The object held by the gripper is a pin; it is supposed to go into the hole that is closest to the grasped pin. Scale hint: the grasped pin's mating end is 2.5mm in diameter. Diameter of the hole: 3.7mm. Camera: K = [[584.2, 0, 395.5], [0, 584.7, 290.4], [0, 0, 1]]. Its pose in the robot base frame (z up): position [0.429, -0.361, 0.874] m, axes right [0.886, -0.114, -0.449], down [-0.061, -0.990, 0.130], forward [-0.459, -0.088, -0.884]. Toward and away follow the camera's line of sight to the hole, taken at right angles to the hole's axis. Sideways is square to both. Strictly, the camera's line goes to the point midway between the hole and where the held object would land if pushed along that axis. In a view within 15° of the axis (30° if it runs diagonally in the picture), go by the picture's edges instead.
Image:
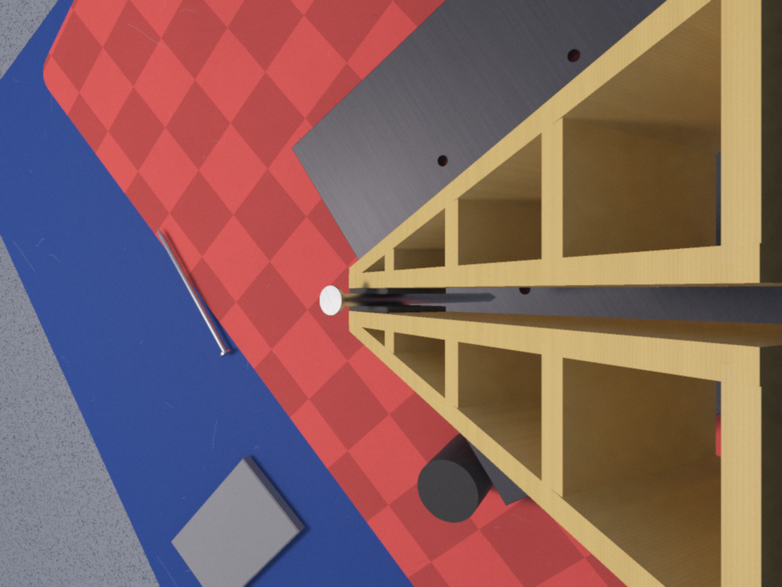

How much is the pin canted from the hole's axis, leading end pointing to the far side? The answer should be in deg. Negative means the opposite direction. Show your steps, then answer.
Leading end at [495, 297]
50 mm back along its center line: [391, 299]
If it were straight, that would be at [425, 330]
The difference has a component of 18.9 px to the far side
At about 4.1 px/mm, that's 18.9 / 4.1 = 4.6 mm
Its tail end leans asin(4.6 / 50) = 5° that way, so its leading end points to the near side
Answer: -5

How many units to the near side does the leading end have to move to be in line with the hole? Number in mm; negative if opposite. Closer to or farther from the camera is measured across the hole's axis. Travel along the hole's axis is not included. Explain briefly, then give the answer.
Leading end at [495, 297], hole at [524, 288]
Gap along the axis ≈ 17.5 mm
Pushed straight in, it lands at [511, 289]
Its miss has a component of 11.9 px to the far side
Scale that way ≈ 3.11 px/mm
Offset = 11.9 / 3.11 = 3.8 mm
Answer: 3.8

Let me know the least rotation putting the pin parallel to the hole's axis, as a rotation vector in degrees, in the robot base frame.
[8, 9, 0]

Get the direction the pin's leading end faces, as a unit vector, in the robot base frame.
[0.15, -0.14, -0.98]

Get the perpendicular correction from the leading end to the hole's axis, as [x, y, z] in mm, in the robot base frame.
[4.2, -0.1, 0.0]

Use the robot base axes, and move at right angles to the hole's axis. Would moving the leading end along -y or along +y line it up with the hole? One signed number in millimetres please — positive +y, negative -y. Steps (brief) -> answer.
Move toward the bottom of the picture ≈ 1.6 mm, along [0.37, -0.93, 0.00]
Move to the far side ≈ -3.8 mm, along [-0.93, -0.37, 0.00]
y: 1.6 × -0.93 + -3.8 × -0.37 = -0.1 mm
Answer: -0.1

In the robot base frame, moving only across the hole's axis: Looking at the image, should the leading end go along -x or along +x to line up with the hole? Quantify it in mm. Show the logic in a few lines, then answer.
Move toward the bottom of the picture ≈ 1.6 mm, along [0.37, -0.93, 0.00]
Move to the far side ≈ -3.8 mm, along [-0.93, -0.37, 0.00]
x: 1.6 × 0.37 + -3.8 × -0.93 = 4.1 mm
Answer: +x, 4.1 mm

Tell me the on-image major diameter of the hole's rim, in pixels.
12 px

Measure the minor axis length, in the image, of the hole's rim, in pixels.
11 px

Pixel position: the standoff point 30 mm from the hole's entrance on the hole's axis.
[496, 303]
